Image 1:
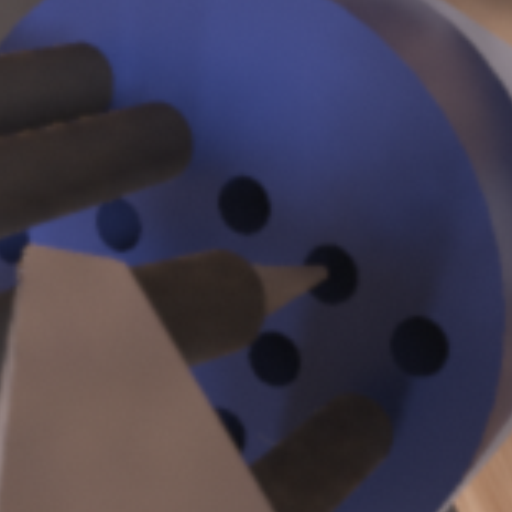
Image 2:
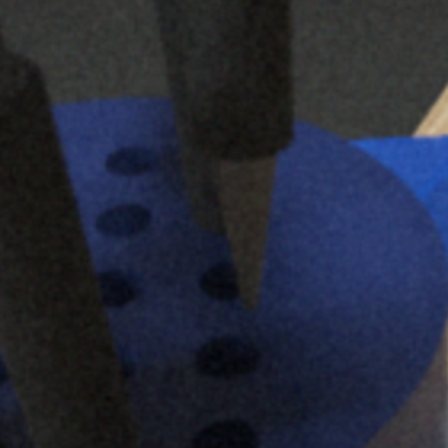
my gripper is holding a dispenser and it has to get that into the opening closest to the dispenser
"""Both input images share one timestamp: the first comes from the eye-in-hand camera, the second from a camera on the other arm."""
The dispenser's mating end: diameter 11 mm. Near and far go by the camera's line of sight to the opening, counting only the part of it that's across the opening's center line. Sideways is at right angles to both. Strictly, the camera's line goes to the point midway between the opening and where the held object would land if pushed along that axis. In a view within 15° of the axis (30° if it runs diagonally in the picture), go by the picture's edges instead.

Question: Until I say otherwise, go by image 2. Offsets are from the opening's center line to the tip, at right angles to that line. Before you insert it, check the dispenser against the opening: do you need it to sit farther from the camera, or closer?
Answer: Farther

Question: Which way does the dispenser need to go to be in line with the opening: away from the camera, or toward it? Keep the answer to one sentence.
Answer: It needs to go away from the camera.

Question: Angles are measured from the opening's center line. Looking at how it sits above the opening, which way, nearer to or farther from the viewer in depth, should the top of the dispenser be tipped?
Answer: Toward the viewer

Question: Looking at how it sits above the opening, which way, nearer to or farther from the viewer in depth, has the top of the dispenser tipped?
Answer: Away from the viewer

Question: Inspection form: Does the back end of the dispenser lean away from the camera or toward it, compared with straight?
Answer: The back end leans 6° away from the camera.

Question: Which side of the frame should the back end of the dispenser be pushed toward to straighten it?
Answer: Left

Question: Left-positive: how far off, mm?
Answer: -5 mm

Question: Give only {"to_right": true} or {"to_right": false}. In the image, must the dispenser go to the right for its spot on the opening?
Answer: {"to_right": false}

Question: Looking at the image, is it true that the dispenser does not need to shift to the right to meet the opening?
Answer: Yes
